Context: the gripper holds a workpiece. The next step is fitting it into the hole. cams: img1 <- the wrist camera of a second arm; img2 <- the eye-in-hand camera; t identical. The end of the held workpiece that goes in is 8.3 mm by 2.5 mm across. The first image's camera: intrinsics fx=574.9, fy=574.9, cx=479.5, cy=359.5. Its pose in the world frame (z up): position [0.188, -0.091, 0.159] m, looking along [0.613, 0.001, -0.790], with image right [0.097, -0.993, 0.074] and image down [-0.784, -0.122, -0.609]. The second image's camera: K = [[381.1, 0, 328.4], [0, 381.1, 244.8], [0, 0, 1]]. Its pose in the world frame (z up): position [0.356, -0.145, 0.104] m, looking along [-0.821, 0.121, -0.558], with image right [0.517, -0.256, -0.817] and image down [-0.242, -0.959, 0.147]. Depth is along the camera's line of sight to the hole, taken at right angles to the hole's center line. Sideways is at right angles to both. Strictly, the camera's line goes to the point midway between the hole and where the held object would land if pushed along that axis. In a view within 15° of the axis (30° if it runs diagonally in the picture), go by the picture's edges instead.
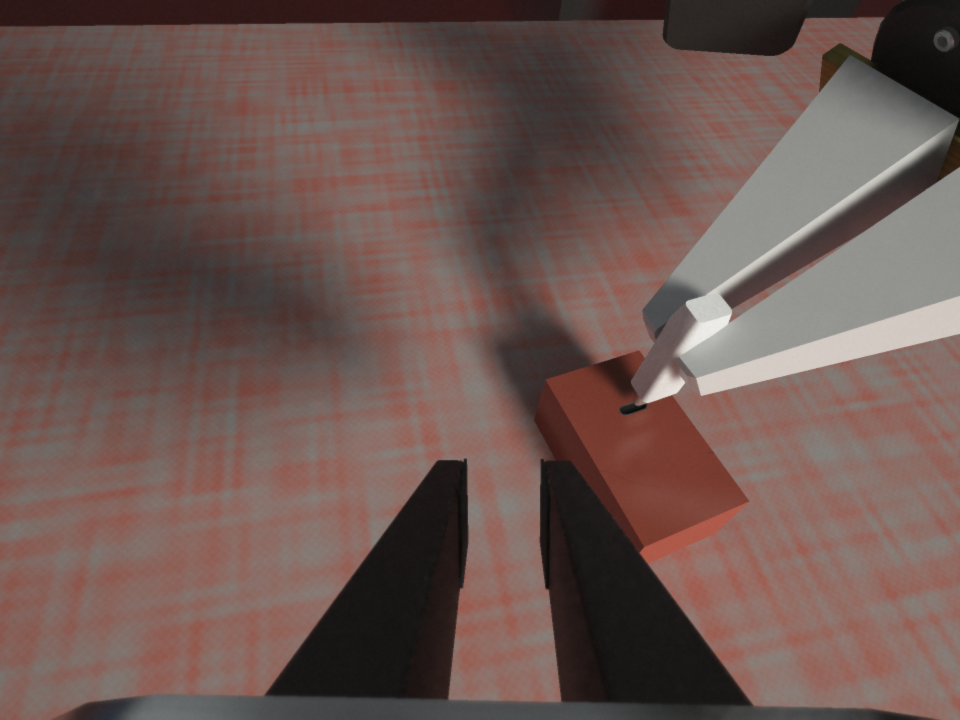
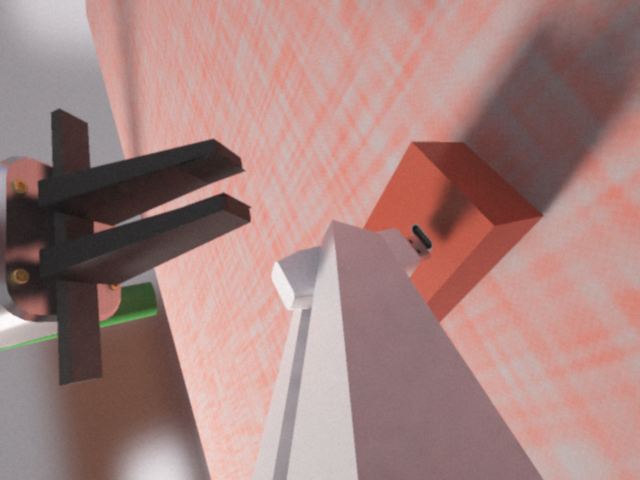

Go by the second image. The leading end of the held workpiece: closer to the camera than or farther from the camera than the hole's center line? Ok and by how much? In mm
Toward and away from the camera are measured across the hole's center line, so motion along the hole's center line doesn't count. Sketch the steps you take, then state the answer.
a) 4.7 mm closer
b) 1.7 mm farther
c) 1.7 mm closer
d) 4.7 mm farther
The second image: tip at (421, 246), hole at (421, 237)
The first image: tip at (645, 399), hole at (633, 407)
Let g be the gap along the axis, d the offset away from the second image's camera, and s the offset downward in the second image
s ≈ 2.6 mm
In the second image it looks 0.6 mm out along the axis: 0.67 g + 0.74 d - 0.01 s = 0.6
In the first image it looks 3.7 mm out along the axis: 0.61 g - 0.74 d + 0.27 s = 3.7
Solving: g = 2.8 mm, d = -1.7 mm
Answer: c

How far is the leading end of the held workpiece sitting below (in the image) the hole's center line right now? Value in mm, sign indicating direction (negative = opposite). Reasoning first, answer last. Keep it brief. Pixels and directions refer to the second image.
Tip at (421, 246), hole at (421, 237)
Gap along the axis ≈ 2.8 mm
Pushed straight in, it lands at (428, 245)
Its miss has a component of 9.5 px down in the image
Scale that way ≈ 3.61 px/mm
Offset = 9.5 / 3.61 = 2.6 mm
Answer: 2.6

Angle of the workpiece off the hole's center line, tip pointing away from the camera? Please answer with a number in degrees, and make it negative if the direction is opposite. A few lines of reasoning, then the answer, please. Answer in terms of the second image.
Tip at (421, 246)
30 mm back along its center line: (328, 272)
If it were straight, that would be at (331, 266)
The difference has a component of 4.4 px farther from the camera
At about 2.4 px/mm, that's 4.4 / 2.4 = 1.8 mm
Its back end leans asin(1.8 / 30) = 3° that way, so its tip points closer to the camera
Answer: -3

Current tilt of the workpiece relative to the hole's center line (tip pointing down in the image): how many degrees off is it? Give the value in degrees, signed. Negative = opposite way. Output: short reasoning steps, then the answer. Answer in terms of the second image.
Tip at (421, 246)
30 mm back along its center line: (328, 272)
If it were straight, that would be at (331, 266)
The difference has a component of 5.7 px down in the image
At about 4.37 px/mm, that's 5.7 / 4.37 = 1.3 mm
Its back end leans asin(1.3 / 30) = 2° that way, so its tip points up in the image
Answer: -2

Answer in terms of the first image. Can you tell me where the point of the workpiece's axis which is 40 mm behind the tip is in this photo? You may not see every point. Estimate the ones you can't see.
(705, 312)

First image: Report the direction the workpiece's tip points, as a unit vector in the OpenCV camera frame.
[-0.10, 0.55, 0.83]

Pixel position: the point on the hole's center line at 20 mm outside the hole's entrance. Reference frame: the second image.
(367, 247)

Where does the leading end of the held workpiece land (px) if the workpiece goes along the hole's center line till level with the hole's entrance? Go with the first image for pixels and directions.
(642, 404)
